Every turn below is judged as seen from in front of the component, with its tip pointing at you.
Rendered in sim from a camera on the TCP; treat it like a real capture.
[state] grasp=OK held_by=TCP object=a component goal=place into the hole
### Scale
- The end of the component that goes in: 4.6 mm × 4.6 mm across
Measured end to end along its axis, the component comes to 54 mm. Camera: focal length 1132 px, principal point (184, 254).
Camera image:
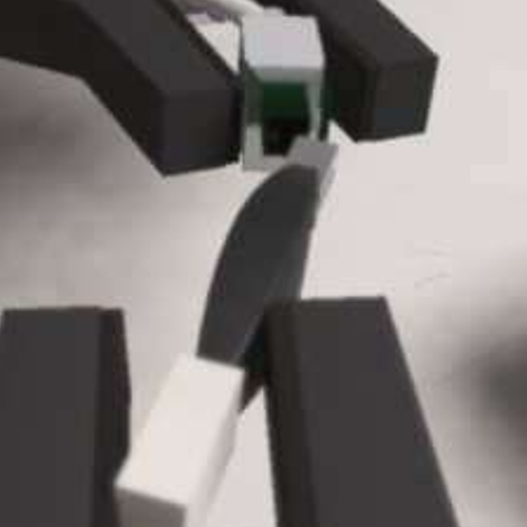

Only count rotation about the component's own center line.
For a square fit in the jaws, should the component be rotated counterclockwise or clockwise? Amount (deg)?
6° clockwise
